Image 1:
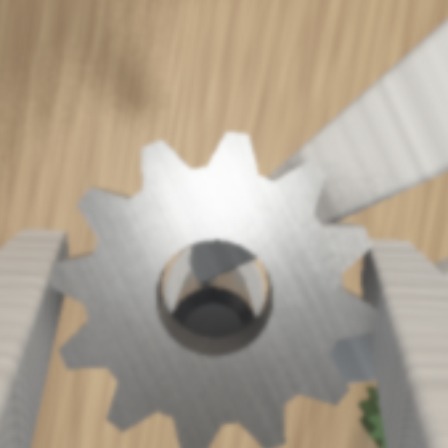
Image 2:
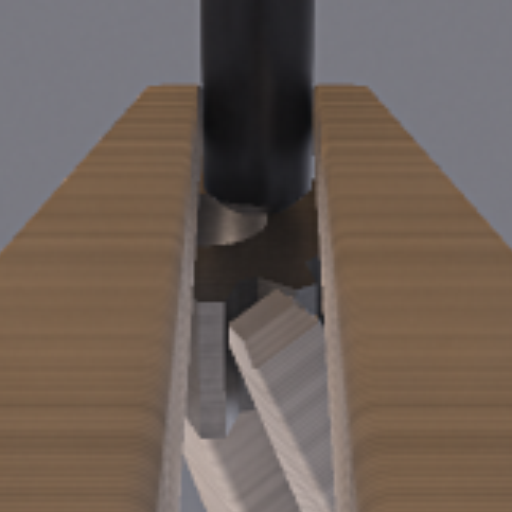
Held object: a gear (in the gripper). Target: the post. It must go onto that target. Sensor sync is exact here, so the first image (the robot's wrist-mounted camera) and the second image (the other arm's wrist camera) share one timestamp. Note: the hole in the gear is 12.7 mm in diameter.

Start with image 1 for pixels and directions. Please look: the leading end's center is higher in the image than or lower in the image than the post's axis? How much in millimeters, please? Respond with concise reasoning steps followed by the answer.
Leading end at [215, 285], post at [213, 334]
Gap along the axis ≈ 0.8 mm
Pushed straight on, it lands at [215, 285]
Its miss has a component of 49.0 px toward the top of the picture
Scale that way ≈ 8.12 px/mm
Offset = 49.0 / 8.12 = 6.0 mm
=> higher, 6.0 mm
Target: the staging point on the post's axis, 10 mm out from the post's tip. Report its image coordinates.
[212, 346]
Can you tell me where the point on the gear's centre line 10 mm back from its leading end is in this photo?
[214, 293]
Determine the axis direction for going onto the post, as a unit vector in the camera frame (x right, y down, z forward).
[-0.02, -0.09, 1.00]
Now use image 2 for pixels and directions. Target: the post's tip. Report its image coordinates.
[257, 200]
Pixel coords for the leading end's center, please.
[205, 218]
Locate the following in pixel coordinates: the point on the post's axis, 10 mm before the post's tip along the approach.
[257, 284]
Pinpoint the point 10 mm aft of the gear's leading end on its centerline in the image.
[207, 304]
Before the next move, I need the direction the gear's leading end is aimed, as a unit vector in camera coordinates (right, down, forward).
[0.00, -0.93, -0.37]
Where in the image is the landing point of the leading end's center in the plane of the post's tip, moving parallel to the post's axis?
[205, 211]
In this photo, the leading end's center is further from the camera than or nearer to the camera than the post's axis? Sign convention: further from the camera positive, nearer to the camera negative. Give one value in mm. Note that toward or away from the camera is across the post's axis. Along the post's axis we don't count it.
-2.7
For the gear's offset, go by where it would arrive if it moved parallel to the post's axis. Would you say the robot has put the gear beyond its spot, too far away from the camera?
No
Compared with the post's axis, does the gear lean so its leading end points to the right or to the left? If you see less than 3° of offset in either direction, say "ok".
ok
